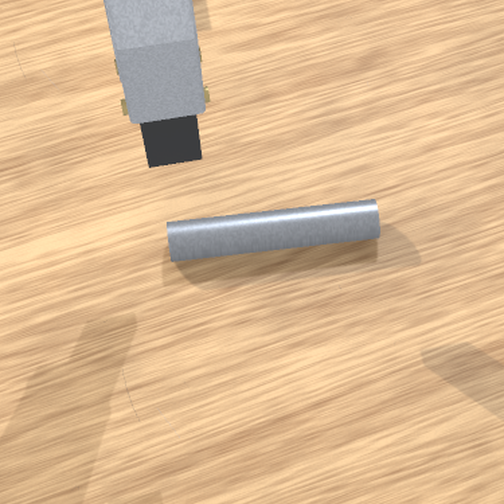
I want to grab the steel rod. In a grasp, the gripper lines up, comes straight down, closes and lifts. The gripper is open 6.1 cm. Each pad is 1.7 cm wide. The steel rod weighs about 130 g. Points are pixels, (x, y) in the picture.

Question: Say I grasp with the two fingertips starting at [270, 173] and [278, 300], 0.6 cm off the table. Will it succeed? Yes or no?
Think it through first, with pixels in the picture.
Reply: Way in: clear.
The fingers overlap it by 1.0 cm from their tips.
Width at the pads: 1.6 cm
Once gripped, the pads press on it head-on.
Weight: about 130 g
Center of mass: [273, 230], 0.0 cm horizontally from the middle of where it's gripped
The pads can hold that.
Answer: Yes
